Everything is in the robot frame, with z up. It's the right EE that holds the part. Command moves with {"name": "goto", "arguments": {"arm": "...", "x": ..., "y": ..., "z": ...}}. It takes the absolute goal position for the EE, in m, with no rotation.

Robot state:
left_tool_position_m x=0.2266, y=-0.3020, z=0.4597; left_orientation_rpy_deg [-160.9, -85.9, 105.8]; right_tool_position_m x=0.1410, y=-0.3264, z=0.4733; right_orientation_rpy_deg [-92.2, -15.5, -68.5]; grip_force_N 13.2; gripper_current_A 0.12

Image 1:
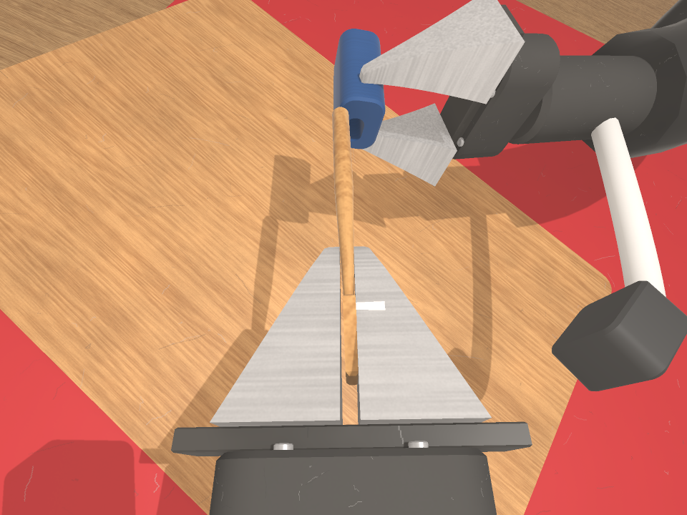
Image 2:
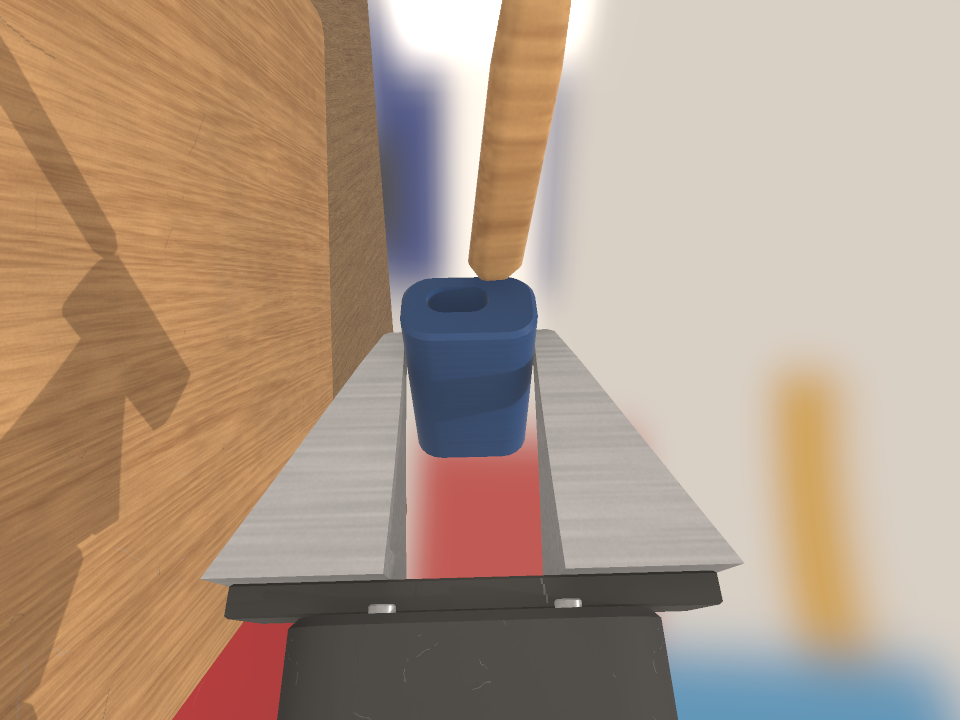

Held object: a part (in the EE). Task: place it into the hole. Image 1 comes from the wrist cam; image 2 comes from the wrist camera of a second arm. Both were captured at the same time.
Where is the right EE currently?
x=0.1410, y=-0.3264, z=0.4733

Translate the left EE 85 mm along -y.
{"name": "goto", "arguments": {"arm": "left", "x": 0.2266, "y": -0.3870, "z": 0.4597}}
